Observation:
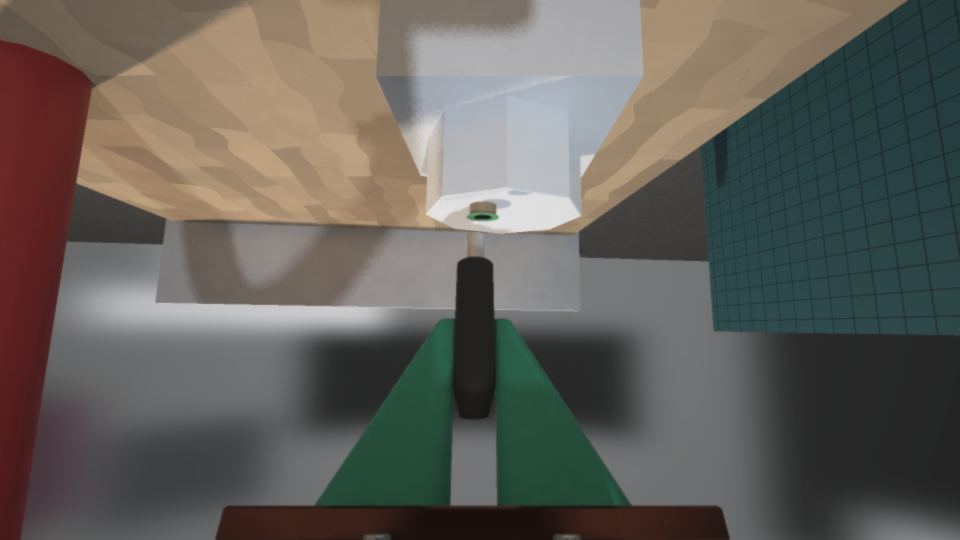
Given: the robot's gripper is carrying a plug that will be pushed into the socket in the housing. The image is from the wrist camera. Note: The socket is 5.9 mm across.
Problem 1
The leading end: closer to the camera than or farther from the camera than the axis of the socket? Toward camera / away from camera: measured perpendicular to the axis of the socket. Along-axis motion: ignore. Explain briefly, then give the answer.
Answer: Leading end at (475, 235), socket at (482, 217)
Gap along the axis ≈ 7.6 mm
Pushed straight in, it lands at (475, 211)
Its miss has a component of 5.7 px closer to the camera
Scale that way ≈ 0.89 px/mm
Offset = 5.7 / 0.89 = 6.4 mm
Answer: closer

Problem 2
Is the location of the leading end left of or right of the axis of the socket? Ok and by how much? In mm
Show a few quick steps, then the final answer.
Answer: Leading end at (475, 235), socket at (482, 217)
Gap along the axis ≈ 7.6 mm
Pushed straight in, it lands at (475, 211)
Its miss has a component of 7.2 px left
Scale that way ≈ 3.15 px/mm
Offset = 7.2 / 3.15 = 2.3 mm
Answer: left, 2.3 mm

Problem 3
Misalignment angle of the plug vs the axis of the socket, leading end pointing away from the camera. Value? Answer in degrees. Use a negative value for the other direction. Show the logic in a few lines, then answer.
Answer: If it were straight, the plug would be seen about 77° from end-on
It's seen about 54° from end-on
Its tail end leans 77 - 54 = 23° closer to the camera, so its leading end points farther from the camera
Answer: 23
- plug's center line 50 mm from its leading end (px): (474, 403)
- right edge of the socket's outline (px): (491, 217)
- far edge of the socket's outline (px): (482, 219)
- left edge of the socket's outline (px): (473, 216)
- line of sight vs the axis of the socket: 74 deg
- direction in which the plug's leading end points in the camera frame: [0.00, -0.86, 0.51]
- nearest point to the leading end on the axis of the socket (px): (482, 240)
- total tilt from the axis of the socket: 22 deg
